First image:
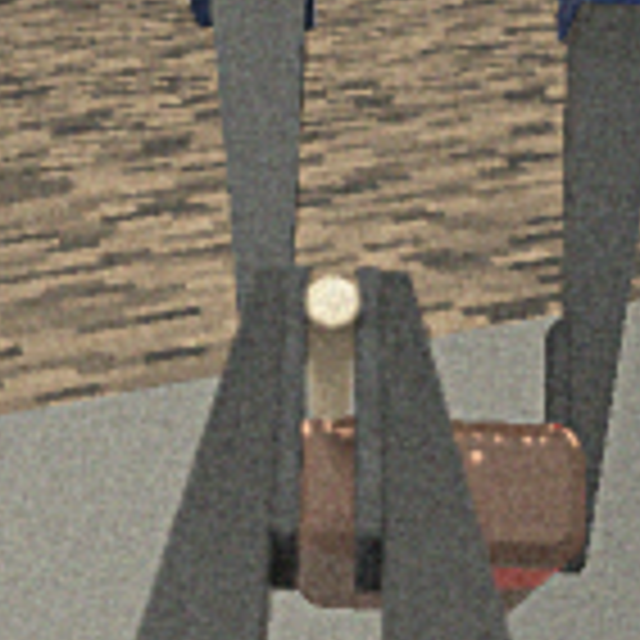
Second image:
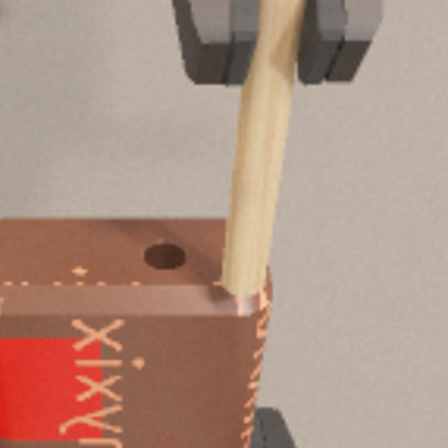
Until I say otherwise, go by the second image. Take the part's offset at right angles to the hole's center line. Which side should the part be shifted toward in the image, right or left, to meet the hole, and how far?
Left, 8.1 mm
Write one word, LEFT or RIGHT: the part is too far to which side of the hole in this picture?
RIGHT
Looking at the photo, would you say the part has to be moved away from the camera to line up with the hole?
Yes
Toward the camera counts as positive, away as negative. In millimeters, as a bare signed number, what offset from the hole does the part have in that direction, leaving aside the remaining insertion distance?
6.3
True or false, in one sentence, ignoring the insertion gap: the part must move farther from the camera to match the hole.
True, it must move farther from the camera.
